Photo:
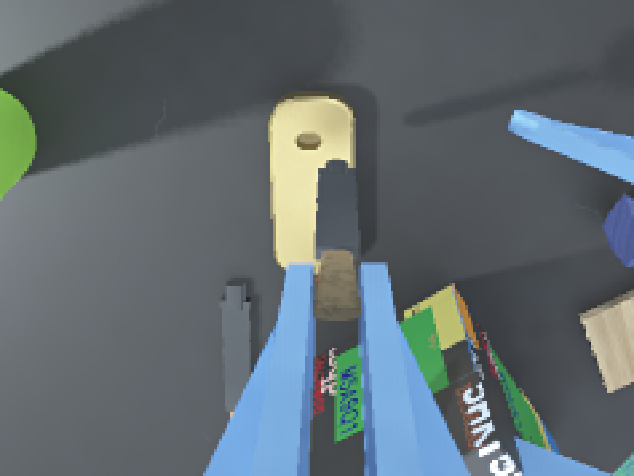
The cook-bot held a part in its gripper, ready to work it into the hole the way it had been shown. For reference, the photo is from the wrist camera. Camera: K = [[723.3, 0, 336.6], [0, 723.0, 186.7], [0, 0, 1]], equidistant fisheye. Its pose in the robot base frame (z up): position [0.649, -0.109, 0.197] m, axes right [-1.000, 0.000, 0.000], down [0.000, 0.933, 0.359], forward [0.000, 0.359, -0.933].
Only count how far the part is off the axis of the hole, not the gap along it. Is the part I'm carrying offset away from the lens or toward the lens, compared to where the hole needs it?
It's offset away from the lens.
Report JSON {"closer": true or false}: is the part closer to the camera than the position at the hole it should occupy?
{"closer": false}
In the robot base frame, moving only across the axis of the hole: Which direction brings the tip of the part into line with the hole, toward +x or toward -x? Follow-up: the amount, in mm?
+x, 7.7 mm
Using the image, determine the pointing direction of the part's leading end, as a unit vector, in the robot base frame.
[0.00, 0.00, -1.00]
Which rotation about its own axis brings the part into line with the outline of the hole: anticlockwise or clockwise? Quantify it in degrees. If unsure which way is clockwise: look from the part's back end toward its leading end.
Hard to tell from this view: probably between 21° clockwise and 8° anticlockwise. I'd look again from closer, or from another side.
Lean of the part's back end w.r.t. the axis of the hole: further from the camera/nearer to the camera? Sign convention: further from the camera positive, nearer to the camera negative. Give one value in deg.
0
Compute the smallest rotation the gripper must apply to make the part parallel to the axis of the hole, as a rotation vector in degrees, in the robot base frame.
[0, 0, 0]
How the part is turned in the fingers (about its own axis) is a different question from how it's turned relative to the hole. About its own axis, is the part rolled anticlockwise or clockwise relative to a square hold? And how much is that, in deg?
Unclear from this view: probably between 13° clockwise and 16° anticlockwise. A closer look or another angle would help.
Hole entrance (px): (308, 141)
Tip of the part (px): (336, 166)
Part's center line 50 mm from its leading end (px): (337, 254)
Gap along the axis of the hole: 14.2 mm
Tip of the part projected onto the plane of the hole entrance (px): (336, 149)
